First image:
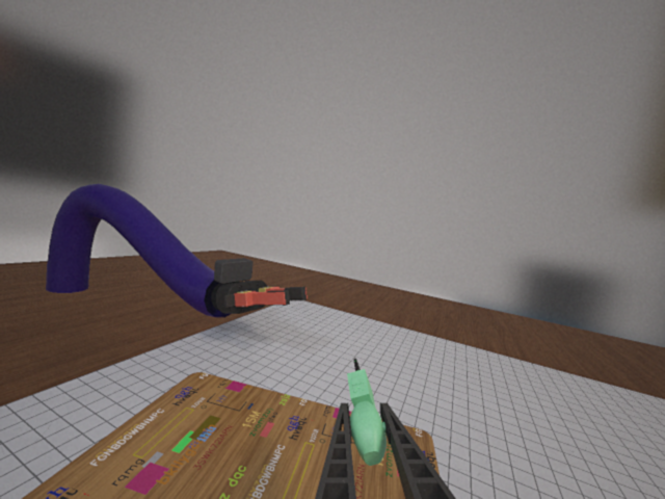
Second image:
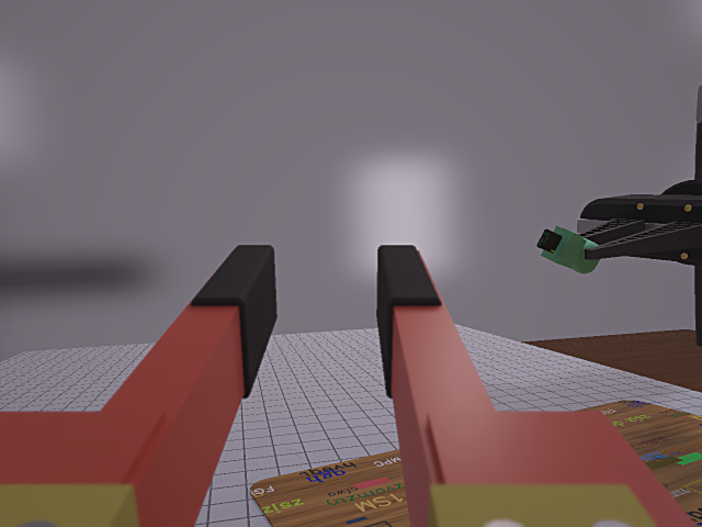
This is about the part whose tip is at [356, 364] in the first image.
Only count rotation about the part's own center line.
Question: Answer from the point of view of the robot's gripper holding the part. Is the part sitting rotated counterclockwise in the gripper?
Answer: Yes
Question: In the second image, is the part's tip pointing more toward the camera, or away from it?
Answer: Toward
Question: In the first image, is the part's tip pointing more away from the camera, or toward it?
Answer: Away
